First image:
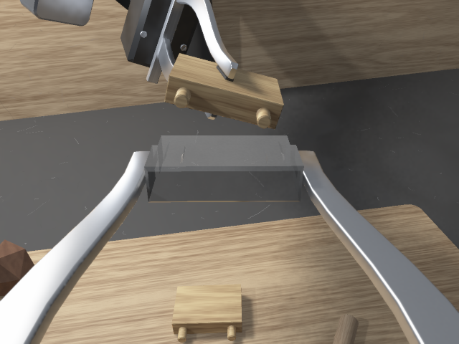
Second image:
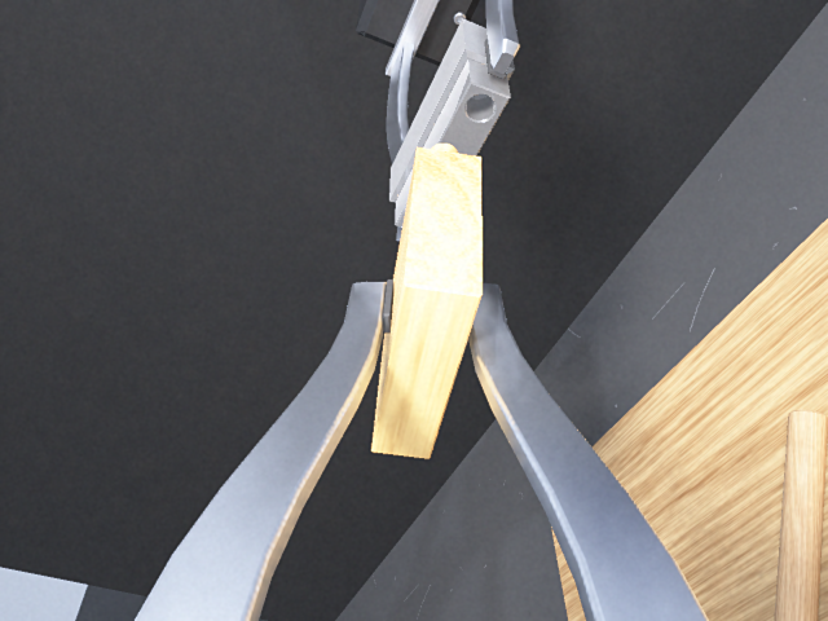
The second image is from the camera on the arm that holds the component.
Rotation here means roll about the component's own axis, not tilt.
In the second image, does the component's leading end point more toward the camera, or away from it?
Away
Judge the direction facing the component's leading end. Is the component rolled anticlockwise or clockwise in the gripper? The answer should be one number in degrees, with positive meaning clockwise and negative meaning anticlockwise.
-9
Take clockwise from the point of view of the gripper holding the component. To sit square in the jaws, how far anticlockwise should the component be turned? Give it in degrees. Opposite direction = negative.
9
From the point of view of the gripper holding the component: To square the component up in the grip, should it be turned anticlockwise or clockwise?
Anticlockwise
